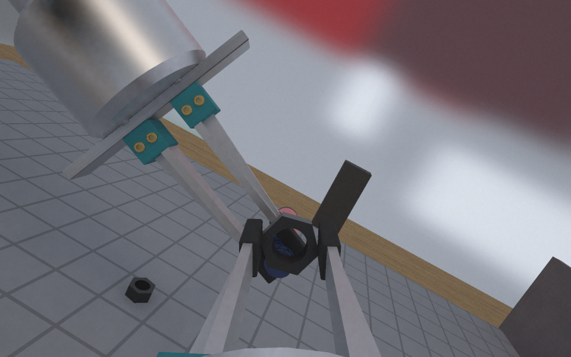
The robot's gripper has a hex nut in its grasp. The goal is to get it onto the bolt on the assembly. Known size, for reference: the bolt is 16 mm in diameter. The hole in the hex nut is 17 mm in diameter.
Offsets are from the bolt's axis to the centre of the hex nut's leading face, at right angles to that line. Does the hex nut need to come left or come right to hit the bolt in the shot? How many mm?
Left, 5.8 mm

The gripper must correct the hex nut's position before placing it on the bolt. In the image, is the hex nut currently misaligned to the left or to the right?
To the right

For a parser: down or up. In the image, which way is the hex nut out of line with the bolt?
up
